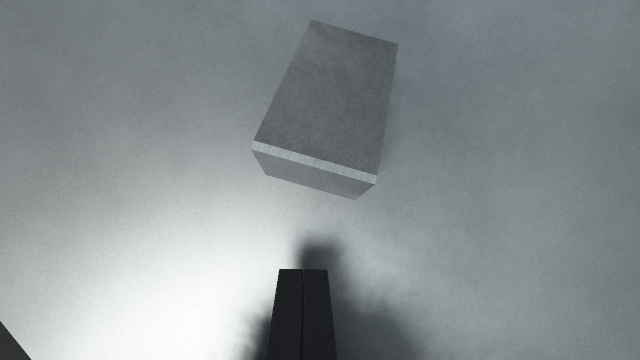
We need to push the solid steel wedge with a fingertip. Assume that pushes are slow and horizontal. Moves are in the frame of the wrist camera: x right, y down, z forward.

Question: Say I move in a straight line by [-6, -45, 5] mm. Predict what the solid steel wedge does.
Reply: It slides, and turns clockwise by about 25° (seen from above).
